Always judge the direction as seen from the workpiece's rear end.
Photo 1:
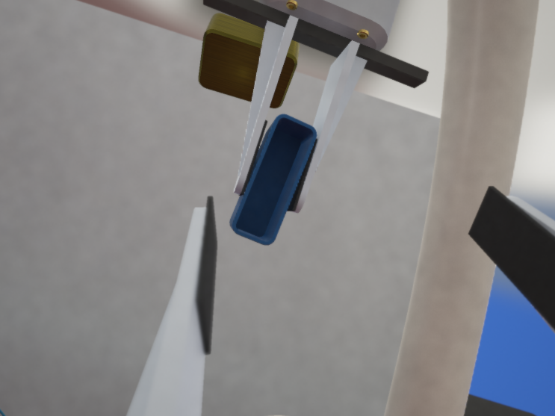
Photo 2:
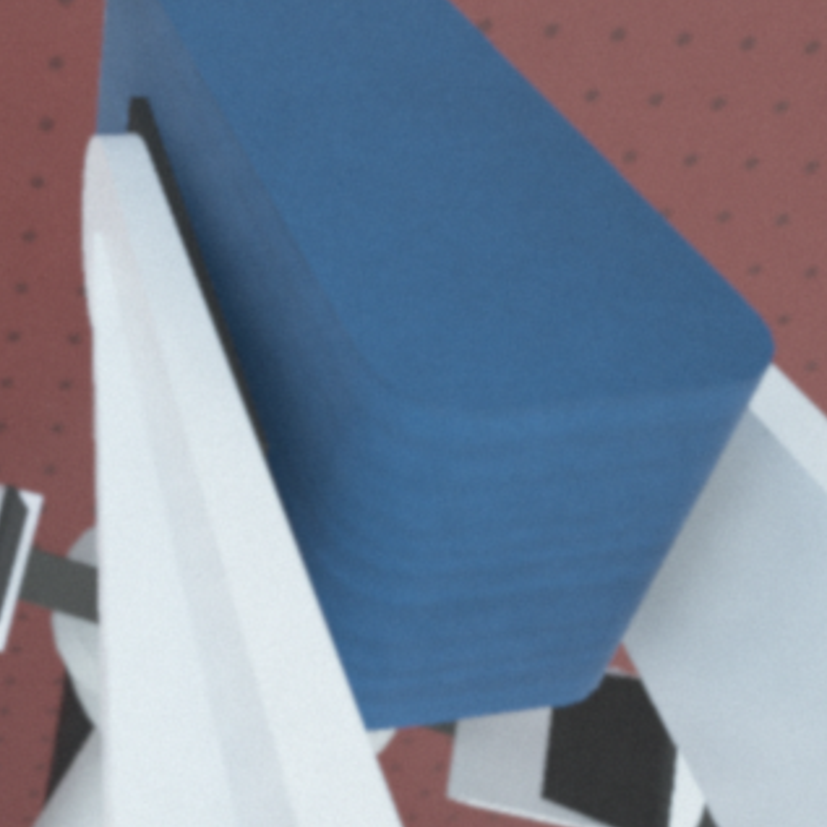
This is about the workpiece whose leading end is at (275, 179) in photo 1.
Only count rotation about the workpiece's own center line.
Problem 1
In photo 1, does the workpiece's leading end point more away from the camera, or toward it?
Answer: Toward
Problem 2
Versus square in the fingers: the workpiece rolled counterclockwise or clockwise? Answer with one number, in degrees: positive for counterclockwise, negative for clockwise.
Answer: 4
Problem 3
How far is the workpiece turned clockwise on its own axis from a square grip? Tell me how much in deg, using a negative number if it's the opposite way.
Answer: -4
